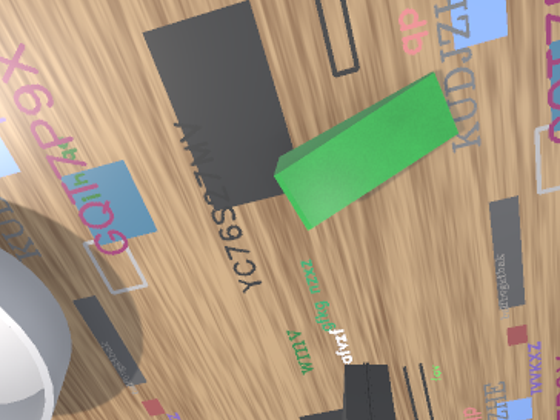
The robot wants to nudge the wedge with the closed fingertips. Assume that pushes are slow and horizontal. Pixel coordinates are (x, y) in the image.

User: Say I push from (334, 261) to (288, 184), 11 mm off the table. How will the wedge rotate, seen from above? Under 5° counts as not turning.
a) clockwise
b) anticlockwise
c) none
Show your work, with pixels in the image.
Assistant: In the image, it goes mostly up.
The center of mass is at (348, 160).
The push's line passes left of the center of mass.
Pushing up, left of the center of mass, turns it clockwise.
Answer: a
